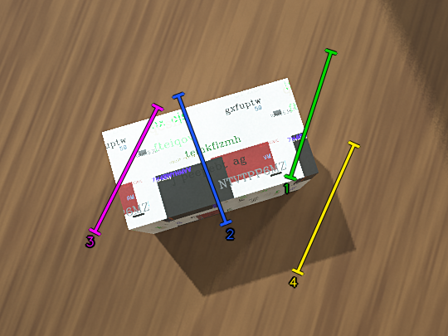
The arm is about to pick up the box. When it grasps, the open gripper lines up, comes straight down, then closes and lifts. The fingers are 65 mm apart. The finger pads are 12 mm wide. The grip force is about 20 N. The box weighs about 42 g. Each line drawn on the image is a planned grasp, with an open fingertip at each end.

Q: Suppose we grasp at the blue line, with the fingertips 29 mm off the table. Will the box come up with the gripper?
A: Yes
